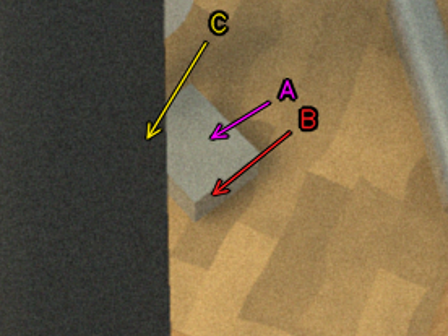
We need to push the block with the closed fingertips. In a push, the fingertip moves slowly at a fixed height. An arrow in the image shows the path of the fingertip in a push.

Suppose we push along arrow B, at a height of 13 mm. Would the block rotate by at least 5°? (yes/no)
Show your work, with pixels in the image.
The push goes from (289, 132) to (213, 193).
In the image, it goes mostly left.
The center of mass is at (192, 152).
The push's line passes below the center of mass.
Pushing left, below the center of mass, turns it clockwise.
Answer: yes
